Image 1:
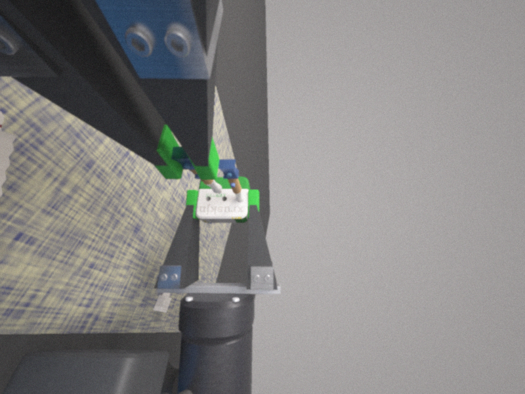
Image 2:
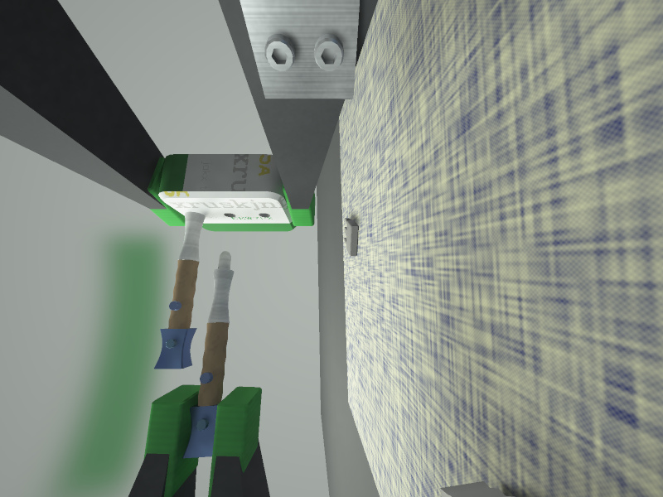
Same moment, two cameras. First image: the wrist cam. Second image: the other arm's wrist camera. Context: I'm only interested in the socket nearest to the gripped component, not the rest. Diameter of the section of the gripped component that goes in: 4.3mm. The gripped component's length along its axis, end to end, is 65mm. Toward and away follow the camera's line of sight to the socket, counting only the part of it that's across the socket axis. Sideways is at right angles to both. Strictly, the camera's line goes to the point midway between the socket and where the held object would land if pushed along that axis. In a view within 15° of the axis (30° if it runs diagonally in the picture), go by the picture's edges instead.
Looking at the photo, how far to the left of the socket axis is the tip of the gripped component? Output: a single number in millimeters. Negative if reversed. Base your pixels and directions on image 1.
0.0

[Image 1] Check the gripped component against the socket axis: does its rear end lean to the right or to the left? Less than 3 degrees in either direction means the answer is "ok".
left

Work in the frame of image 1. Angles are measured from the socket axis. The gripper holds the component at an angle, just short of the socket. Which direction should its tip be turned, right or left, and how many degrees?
Left, 5.9 degrees

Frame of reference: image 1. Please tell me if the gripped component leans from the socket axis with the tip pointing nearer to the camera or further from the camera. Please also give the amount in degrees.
further, 3.9 degrees

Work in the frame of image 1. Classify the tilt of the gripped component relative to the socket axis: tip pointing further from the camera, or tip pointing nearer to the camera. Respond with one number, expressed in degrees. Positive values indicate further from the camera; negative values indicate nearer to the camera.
3.9
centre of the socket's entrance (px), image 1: (224, 198)
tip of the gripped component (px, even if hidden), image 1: (220, 191)
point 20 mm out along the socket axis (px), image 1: (218, 189)
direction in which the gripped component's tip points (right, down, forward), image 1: [0.08, 0.25, 0.96]
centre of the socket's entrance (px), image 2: (229, 215)
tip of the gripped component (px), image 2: (225, 252)
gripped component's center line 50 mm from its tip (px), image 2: (210, 397)
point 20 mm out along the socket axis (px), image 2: (224, 263)
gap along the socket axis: 15.4 mm
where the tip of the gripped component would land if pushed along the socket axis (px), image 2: (229, 215)
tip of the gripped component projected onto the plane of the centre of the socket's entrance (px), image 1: (224, 198)
